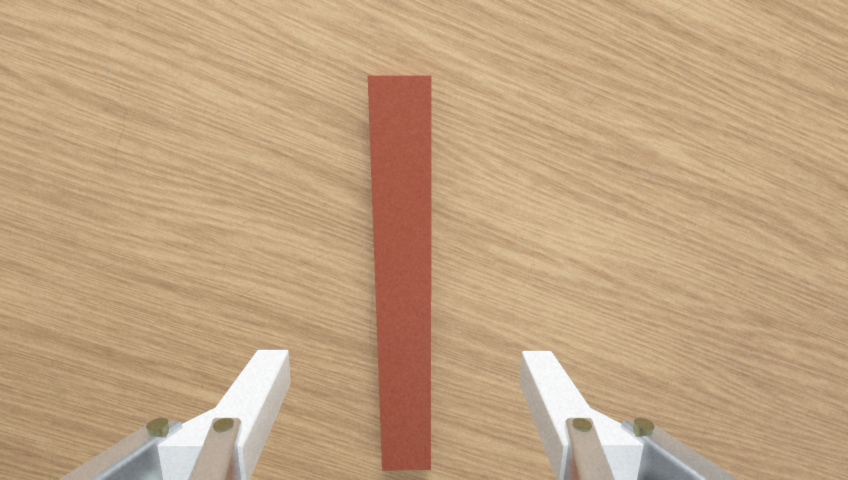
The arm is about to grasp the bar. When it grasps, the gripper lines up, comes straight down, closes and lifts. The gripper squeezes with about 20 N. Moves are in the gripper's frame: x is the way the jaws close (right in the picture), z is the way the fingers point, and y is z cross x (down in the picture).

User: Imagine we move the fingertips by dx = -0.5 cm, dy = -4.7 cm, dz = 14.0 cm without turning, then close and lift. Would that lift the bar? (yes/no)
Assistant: no

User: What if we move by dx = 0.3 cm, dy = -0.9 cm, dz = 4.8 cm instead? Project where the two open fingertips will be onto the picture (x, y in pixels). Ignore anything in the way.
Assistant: (323, 283) and (502, 285)

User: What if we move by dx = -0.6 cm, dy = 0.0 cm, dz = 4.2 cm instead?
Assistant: (299, 310) and (482, 312)

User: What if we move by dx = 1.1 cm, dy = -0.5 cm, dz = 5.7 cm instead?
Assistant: (347, 285) and (517, 287)
